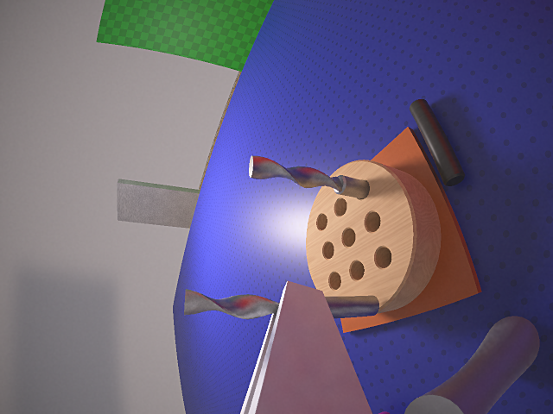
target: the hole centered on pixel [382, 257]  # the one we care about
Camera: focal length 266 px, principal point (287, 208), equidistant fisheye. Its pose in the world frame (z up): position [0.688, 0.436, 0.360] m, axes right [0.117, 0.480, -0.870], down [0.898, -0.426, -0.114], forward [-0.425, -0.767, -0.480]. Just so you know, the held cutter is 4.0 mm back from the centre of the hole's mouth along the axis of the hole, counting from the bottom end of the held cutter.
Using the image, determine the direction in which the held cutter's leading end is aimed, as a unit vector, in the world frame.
[0.09, 0.13, -0.99]
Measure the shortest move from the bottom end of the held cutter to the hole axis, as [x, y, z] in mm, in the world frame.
[-25.4, 10.0, 0.0]
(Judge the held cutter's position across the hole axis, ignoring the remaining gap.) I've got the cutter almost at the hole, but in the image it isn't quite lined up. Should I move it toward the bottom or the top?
top
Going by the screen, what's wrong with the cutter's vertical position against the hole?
It's low
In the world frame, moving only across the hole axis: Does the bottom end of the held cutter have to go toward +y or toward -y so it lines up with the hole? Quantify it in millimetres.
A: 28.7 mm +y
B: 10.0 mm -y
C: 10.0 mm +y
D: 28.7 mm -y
C
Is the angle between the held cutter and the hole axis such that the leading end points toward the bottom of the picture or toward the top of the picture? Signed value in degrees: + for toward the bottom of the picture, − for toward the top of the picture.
4
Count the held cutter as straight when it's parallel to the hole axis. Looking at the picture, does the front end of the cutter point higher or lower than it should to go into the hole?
lower
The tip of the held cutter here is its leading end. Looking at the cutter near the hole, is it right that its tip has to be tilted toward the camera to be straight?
No
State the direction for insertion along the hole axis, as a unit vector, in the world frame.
[0.00, 0.00, -1.00]
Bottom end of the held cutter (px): (374, 305)
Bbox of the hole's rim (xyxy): [374, 246, 391, 268]
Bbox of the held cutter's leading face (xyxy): [369, 297, 379, 313]
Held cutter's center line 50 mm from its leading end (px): (291, 308)
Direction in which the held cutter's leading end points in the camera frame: [0.93, 0.14, 0.33]
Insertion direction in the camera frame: [0.87, 0.11, 0.48]
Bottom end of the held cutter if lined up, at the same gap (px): (378, 257)
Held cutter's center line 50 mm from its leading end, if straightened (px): (298, 316)
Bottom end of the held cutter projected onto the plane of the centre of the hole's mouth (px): (378, 304)
